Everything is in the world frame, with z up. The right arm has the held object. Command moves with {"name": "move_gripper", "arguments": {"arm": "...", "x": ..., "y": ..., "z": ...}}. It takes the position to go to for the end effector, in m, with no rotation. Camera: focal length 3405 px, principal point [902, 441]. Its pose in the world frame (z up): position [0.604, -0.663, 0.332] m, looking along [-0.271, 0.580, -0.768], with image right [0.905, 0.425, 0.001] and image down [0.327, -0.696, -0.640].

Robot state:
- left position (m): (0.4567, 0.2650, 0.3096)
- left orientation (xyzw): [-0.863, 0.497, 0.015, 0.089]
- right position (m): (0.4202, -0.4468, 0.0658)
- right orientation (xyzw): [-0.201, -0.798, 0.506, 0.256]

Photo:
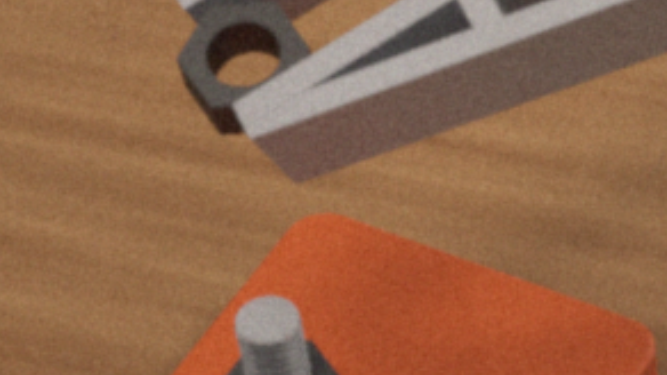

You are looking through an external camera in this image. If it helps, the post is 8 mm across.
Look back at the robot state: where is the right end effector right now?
(0.4202, -0.4468, 0.0658)

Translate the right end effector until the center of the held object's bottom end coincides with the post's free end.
{"name": "move_gripper", "arguments": {"arm": "right", "x": 0.4181, "y": -0.4503, "z": 0.0290}}
